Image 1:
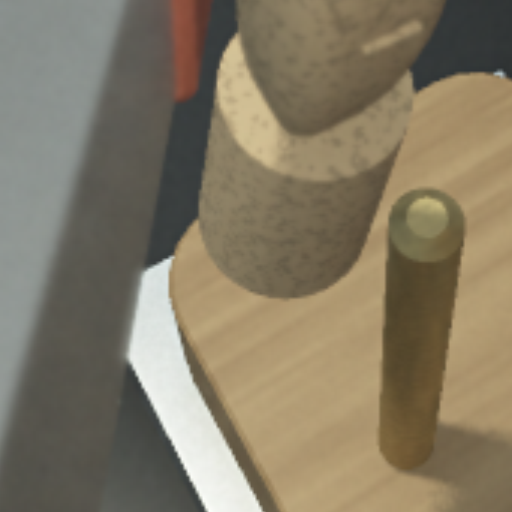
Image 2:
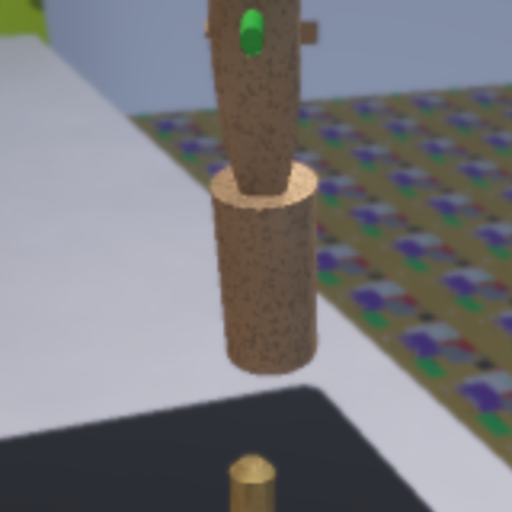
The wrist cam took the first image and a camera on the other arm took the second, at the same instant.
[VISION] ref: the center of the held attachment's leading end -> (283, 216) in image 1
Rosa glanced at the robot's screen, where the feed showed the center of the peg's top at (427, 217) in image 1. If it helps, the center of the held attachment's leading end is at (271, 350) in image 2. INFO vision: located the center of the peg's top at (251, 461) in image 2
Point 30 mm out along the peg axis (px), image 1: (444, 38)
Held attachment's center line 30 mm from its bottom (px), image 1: (335, 13)
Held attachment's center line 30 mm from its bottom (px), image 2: (258, 84)
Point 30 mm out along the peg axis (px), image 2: (250, 212)
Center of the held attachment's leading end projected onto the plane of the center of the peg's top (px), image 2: (271, 420)
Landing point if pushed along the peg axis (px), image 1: (287, 265)

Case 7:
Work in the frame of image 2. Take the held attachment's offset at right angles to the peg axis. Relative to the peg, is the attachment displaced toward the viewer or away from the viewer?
Away from the viewer

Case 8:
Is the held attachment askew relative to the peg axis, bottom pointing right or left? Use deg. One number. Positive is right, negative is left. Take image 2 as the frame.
3.5

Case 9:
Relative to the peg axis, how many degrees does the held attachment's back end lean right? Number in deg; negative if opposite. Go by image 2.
-3.5

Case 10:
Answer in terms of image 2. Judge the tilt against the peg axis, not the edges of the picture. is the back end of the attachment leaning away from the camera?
no

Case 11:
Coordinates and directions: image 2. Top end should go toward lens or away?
away

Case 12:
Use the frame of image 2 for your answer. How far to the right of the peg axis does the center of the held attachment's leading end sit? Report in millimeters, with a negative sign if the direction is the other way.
3
